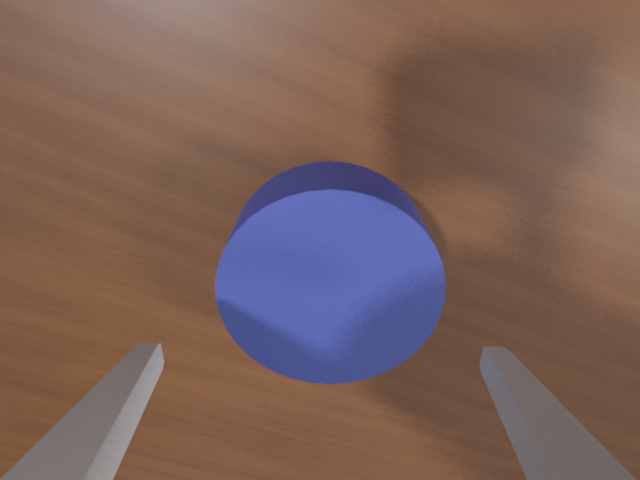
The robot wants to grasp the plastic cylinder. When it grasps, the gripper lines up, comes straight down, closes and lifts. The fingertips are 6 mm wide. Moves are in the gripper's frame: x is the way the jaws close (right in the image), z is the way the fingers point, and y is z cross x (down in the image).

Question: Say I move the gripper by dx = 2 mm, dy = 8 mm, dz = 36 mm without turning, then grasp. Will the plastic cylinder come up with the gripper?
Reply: Yes.

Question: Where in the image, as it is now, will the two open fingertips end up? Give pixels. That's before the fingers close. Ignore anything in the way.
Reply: (215, 287) and (440, 290)

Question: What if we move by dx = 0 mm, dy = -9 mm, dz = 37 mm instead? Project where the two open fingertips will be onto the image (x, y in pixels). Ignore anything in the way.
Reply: (203, 232) and (441, 234)

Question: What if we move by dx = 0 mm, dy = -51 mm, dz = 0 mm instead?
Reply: (109, 87) and (539, 90)

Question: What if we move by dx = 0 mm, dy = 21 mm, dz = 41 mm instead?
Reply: (217, 317) and (426, 320)
